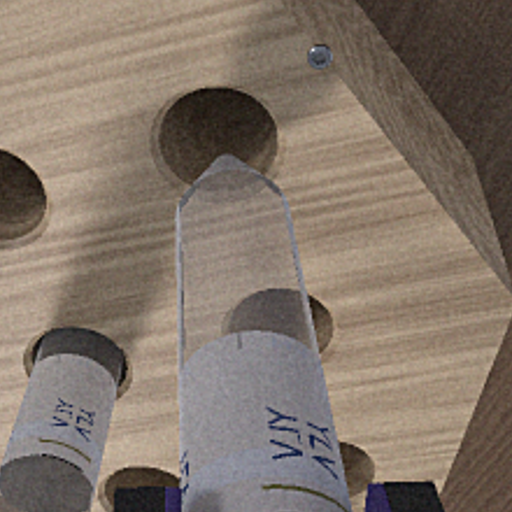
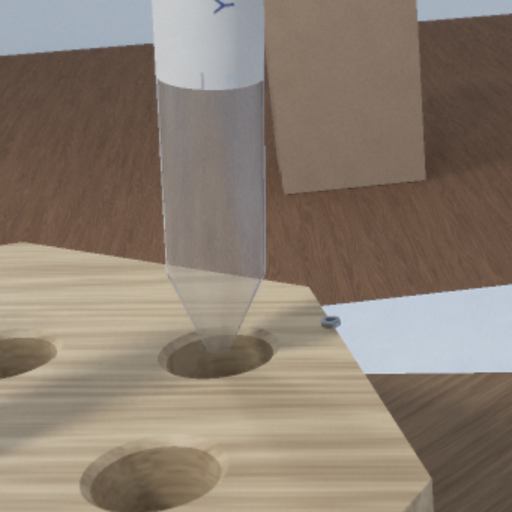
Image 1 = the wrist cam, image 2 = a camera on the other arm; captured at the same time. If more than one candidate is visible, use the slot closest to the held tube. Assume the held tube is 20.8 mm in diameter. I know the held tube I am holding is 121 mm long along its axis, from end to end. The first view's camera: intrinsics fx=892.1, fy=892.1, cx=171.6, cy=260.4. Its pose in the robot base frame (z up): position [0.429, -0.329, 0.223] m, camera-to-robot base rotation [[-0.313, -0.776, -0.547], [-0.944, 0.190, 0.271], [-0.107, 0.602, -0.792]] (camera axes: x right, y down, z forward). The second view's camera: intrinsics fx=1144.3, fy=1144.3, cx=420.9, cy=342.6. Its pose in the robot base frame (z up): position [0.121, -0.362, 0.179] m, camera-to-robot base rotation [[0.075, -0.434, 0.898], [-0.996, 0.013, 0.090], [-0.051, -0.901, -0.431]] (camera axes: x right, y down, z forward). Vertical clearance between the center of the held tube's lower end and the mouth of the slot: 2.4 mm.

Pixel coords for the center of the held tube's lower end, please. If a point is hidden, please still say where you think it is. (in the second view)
(218, 348)
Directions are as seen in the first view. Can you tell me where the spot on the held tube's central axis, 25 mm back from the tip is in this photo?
(234, 239)
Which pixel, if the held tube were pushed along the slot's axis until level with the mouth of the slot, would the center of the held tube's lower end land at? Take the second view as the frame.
(219, 357)
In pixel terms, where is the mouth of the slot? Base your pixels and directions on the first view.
(217, 145)
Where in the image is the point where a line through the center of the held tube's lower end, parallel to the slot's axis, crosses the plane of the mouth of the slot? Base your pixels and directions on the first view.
(227, 159)
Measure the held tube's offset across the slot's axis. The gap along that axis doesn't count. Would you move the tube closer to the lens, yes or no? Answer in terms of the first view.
Yes
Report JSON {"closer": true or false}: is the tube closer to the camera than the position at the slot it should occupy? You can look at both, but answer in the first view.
{"closer": false}
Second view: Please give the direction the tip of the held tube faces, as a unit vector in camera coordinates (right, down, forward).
[-0.06, 0.88, 0.47]
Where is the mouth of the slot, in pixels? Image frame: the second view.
(219, 350)
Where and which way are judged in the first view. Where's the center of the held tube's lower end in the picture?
(226, 165)
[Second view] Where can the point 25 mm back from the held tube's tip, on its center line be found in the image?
(215, 243)
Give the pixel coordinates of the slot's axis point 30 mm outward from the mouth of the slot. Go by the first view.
(205, 233)
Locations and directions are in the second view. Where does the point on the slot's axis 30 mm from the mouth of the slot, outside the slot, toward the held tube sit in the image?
(201, 224)
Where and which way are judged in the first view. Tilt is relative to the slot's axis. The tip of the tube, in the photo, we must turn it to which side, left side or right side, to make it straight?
right
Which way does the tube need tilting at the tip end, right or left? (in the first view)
Right
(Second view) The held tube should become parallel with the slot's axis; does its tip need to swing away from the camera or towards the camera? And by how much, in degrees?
4° towards
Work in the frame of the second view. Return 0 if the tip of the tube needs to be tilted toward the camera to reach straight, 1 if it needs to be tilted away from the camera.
0
